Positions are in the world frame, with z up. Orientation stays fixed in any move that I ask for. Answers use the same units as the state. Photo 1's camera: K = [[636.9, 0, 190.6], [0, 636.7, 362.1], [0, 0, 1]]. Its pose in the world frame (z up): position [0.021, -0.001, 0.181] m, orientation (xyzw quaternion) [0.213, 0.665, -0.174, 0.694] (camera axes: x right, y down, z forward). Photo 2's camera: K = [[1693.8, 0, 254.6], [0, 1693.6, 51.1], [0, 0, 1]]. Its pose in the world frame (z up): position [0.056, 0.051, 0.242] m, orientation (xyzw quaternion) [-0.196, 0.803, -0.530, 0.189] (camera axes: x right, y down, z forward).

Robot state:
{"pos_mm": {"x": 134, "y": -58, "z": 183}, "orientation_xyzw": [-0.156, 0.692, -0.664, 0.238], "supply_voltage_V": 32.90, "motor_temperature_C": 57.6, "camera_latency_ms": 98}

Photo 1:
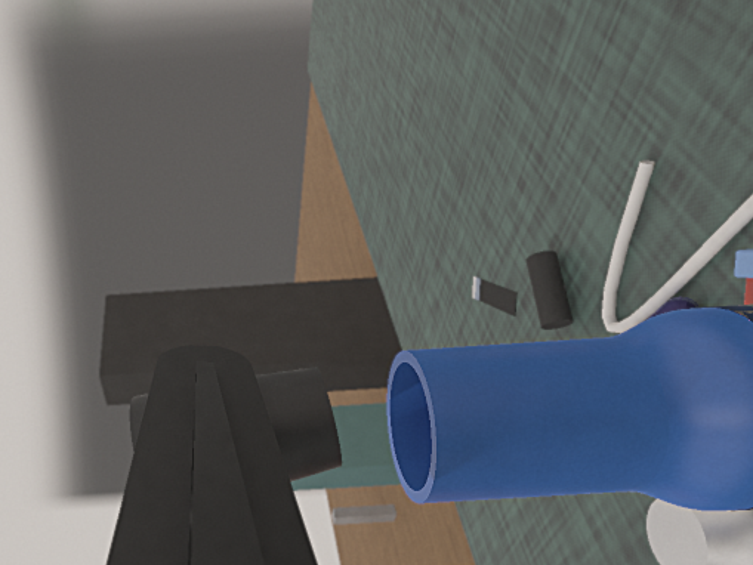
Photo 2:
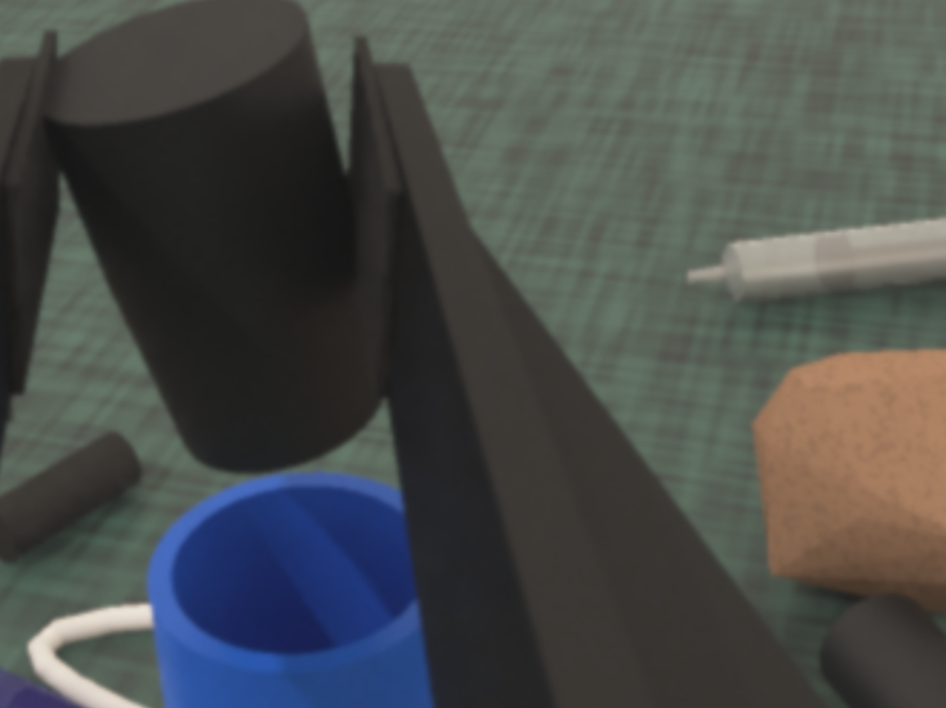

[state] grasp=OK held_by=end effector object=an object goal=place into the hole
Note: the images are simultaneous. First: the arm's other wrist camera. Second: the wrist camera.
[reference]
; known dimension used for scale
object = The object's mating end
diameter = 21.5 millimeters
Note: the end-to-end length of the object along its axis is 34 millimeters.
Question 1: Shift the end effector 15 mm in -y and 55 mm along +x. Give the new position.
{"x": 189, "y": -73, "z": 183}

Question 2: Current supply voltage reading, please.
32.90 V

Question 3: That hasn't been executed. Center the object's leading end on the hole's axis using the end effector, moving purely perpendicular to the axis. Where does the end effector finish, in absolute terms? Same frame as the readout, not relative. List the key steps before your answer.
Now at {"x": 134, "y": -58, "z": 183}
Move by {"x": -3, "y": 4, "z": 0}
x: 134 - 3 = 131
y: -58 + 4 = -54
z: 183 + 0 = 183
Answer: {"x": 131, "y": -54, "z": 183}
